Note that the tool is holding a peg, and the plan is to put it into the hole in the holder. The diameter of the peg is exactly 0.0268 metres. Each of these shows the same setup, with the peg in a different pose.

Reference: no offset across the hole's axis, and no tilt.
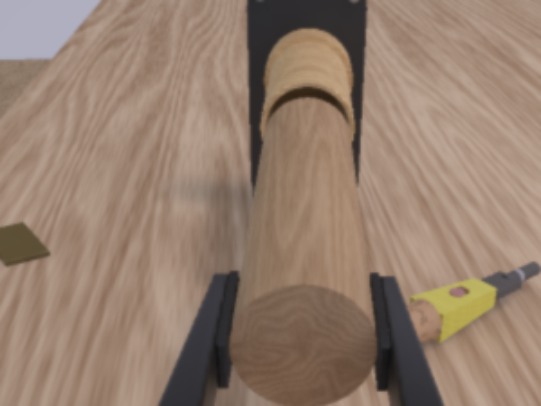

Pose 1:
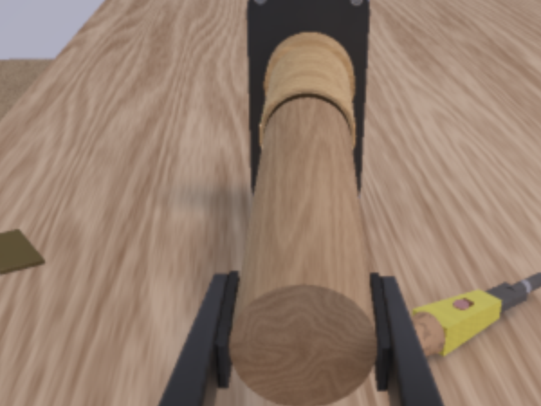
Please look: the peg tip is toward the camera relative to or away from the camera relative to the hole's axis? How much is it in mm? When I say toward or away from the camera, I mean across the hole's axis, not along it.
0 mm
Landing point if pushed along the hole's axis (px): [307, 137]

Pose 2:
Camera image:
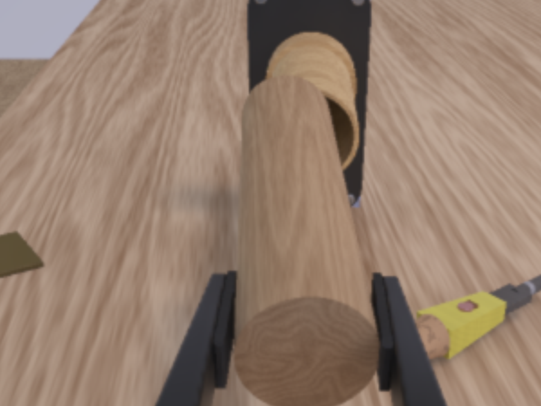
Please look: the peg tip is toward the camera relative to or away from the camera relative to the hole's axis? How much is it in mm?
Toward, 6 mm
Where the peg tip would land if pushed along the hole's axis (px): [286, 116]

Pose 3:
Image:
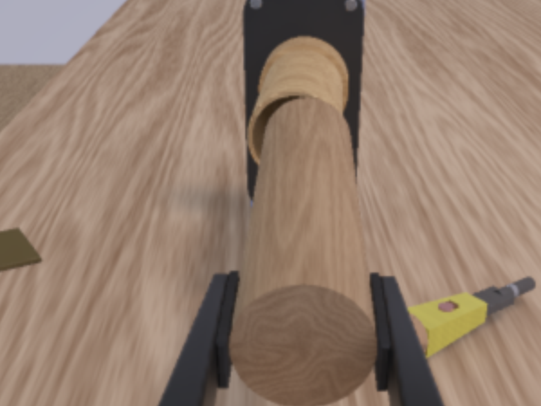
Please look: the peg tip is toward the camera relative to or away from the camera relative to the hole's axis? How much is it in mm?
Toward, 2 mm
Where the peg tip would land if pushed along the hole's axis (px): [308, 134]

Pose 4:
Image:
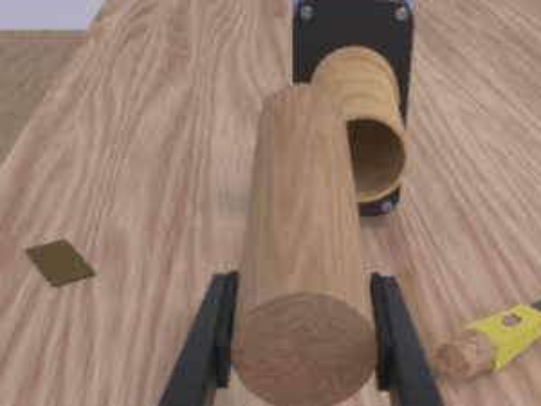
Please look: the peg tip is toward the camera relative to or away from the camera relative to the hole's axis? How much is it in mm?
Toward, 14 mm
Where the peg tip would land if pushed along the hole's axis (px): [302, 120]

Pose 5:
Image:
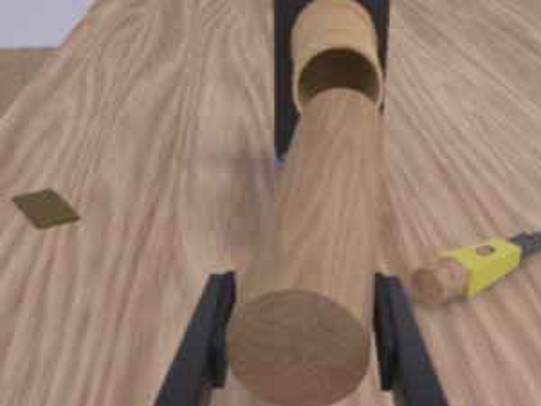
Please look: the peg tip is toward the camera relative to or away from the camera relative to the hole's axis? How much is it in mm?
Away, 6 mm
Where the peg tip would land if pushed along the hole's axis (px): [338, 107]

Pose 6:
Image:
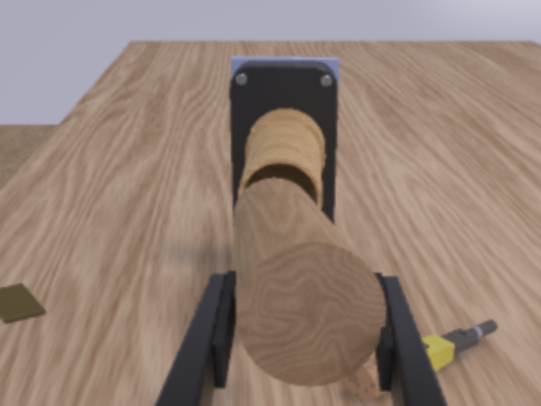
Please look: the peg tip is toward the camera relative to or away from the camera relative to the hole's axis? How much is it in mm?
Toward, 3 mm
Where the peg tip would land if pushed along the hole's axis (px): [278, 191]

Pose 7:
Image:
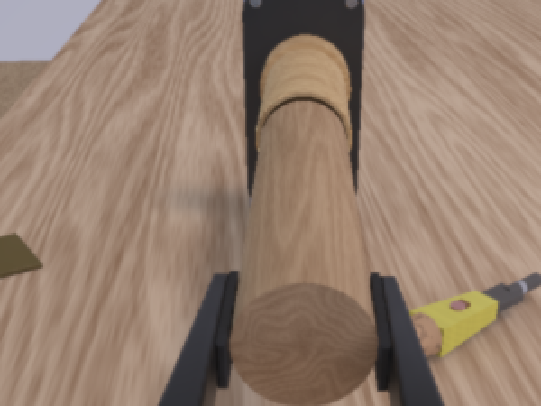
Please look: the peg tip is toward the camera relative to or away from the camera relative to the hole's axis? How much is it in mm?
0 mm
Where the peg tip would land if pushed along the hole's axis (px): [303, 139]
